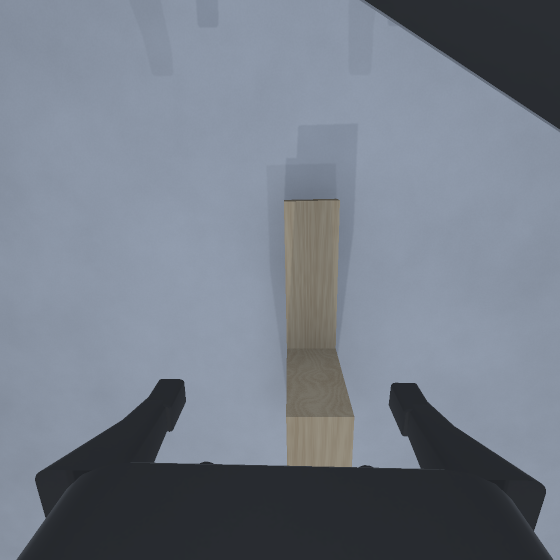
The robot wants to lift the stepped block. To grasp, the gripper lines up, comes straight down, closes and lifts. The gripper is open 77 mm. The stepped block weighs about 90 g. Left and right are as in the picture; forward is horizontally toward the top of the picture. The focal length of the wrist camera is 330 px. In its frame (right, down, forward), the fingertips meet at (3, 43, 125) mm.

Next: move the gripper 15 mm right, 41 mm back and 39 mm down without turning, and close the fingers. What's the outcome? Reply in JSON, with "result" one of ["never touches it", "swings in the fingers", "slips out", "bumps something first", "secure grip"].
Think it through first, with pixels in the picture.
Open fingertips: (243, 411) and (389, 413)
Their height above the table: 48 mm
Way in: clear.
The fingers overlap it by 26 mm from their tips.
Width at the pads: 29 mm
Once gripped, the pads press on it head-on.
Weight: about 90 g
Center of mass: (313, 379), 8 mm horizontally from the middle of where it's gripped
The pads can hold that.
Answer: {"result": "secure grip"}

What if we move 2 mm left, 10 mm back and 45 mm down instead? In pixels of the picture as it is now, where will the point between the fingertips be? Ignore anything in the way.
(283, 354)

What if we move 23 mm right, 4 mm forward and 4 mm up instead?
(351, 390)
